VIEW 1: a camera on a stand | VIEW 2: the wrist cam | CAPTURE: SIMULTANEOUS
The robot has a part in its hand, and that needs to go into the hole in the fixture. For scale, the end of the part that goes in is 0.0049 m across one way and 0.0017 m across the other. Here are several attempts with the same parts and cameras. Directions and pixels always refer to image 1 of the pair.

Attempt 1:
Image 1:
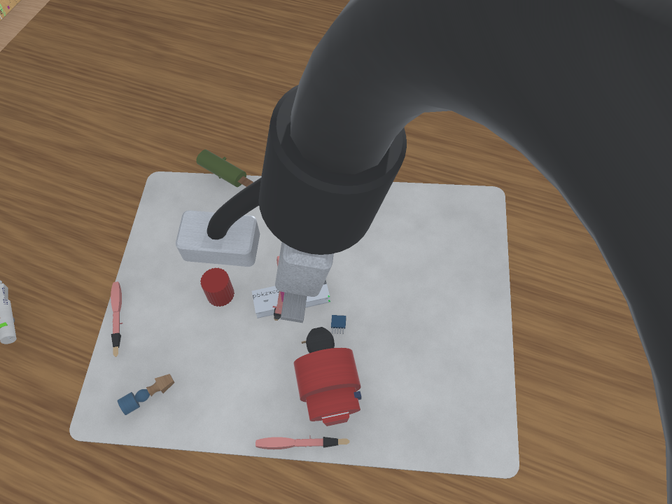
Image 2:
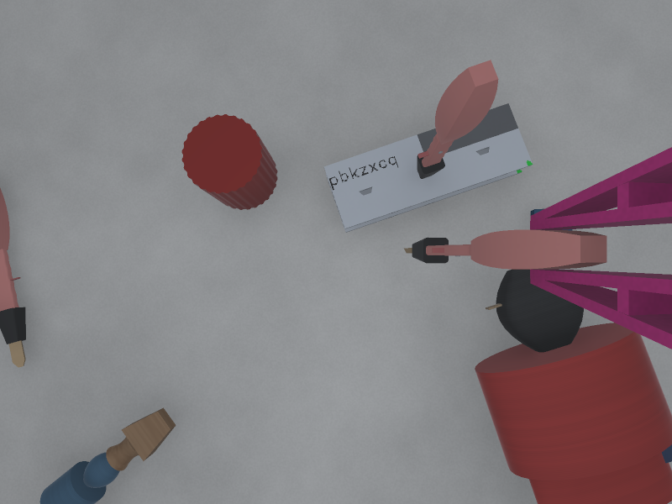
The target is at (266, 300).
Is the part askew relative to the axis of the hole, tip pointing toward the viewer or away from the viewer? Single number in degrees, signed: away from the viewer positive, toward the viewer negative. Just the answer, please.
11

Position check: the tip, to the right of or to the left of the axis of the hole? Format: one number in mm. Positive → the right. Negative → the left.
4

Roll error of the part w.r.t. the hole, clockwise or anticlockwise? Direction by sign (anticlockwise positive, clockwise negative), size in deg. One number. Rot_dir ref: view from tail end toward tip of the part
-18

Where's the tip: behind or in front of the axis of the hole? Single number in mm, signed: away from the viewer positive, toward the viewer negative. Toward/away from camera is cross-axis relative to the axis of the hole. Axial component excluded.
-27

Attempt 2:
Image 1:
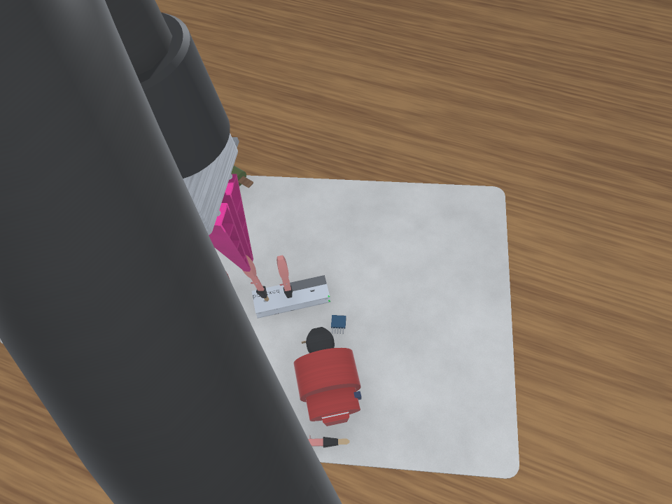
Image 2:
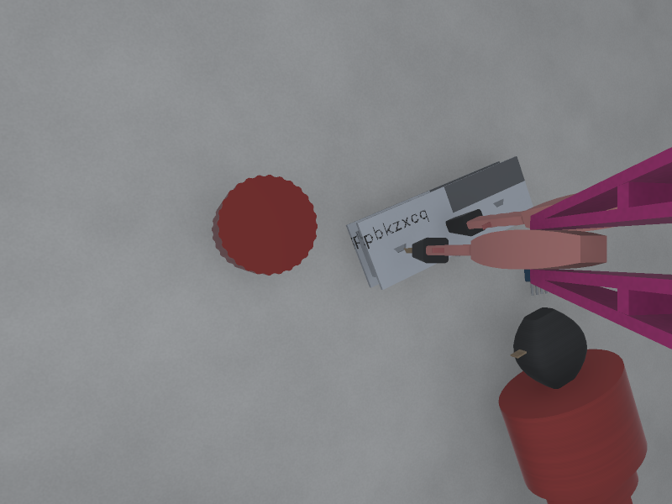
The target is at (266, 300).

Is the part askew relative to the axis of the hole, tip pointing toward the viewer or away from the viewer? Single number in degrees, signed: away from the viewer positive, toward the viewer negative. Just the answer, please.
-4

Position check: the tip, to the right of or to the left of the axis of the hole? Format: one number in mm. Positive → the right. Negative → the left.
1

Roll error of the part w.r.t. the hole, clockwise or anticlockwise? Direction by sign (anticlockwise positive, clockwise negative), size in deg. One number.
-22

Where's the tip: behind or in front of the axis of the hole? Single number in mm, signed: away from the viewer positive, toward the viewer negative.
-1

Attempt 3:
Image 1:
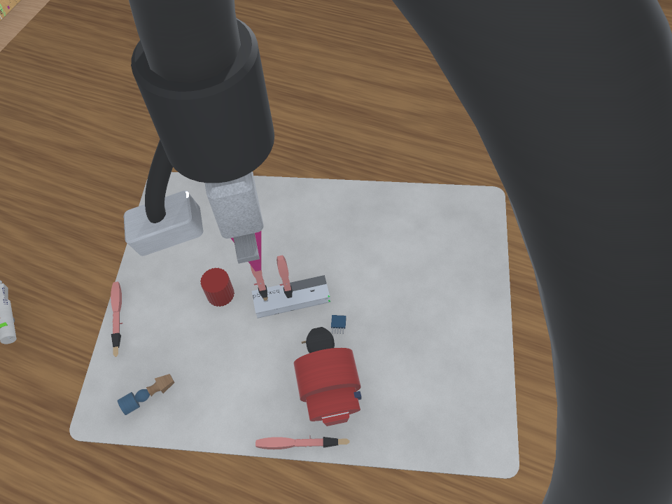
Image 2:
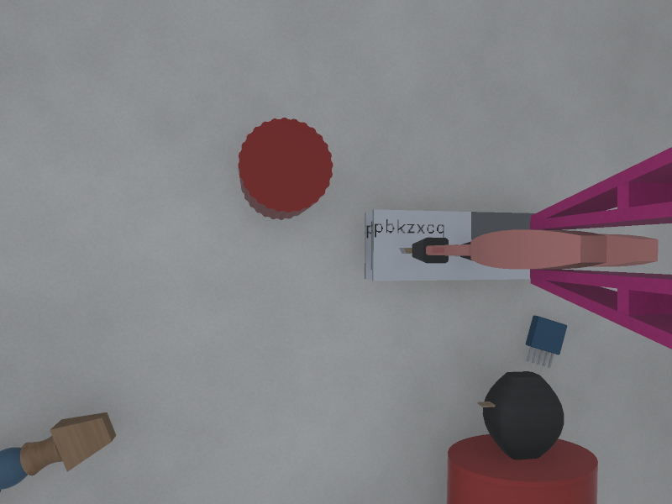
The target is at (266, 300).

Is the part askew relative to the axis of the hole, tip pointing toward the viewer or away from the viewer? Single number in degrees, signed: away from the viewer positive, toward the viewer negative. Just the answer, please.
0

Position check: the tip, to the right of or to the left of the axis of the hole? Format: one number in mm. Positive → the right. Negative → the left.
0

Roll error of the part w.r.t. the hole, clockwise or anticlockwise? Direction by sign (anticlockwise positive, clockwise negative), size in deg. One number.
0

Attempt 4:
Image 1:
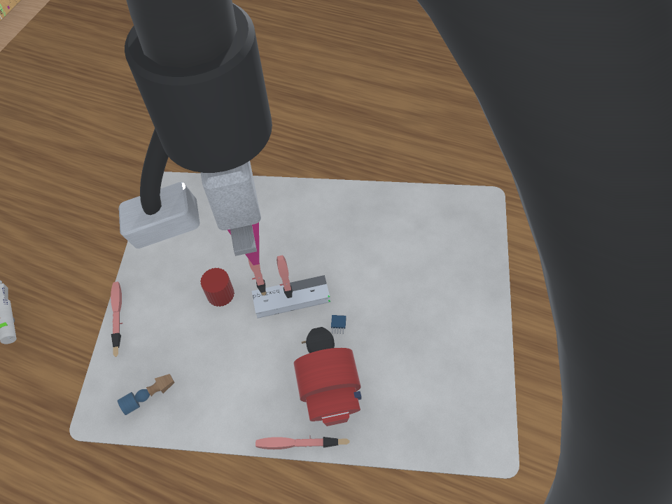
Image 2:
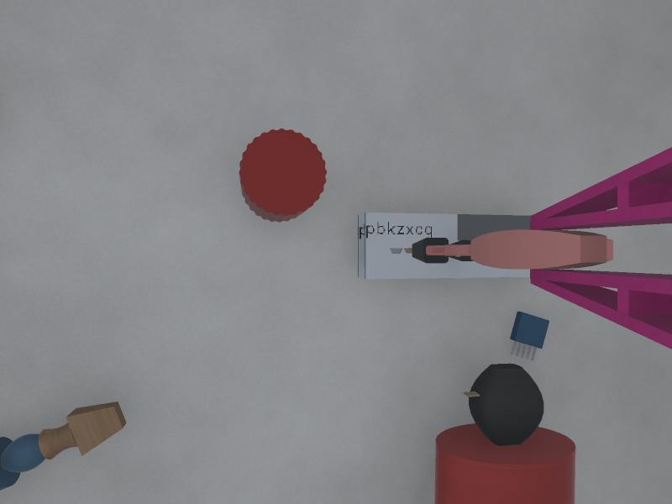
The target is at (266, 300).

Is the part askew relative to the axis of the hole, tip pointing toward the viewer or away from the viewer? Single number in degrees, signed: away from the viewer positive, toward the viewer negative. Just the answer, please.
0

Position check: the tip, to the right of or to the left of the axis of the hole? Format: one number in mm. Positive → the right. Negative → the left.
0

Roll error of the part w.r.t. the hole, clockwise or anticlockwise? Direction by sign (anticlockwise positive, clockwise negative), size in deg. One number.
0

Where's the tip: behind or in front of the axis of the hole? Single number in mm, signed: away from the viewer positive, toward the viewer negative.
0

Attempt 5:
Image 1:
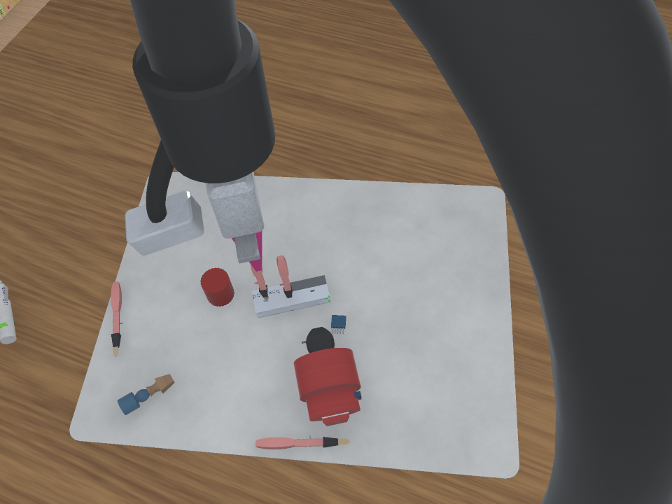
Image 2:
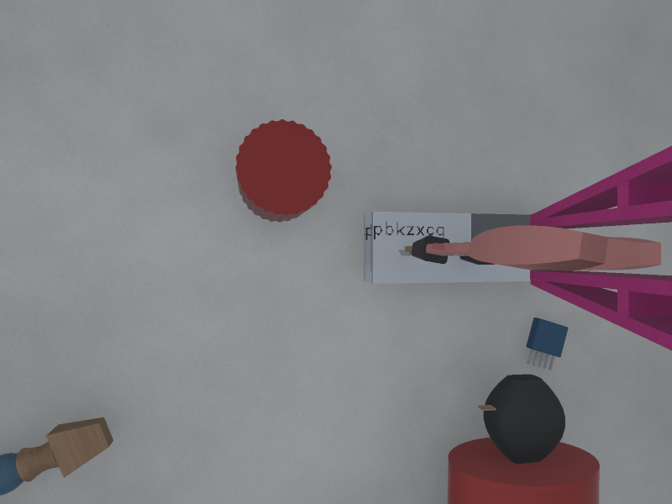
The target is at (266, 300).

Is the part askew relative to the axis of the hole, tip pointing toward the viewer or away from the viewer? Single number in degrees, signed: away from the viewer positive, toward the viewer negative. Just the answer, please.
0

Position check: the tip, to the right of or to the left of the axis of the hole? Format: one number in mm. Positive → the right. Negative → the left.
1

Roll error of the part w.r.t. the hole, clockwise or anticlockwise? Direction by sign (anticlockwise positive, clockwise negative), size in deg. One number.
-9

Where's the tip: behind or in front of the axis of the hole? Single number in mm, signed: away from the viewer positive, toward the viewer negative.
1
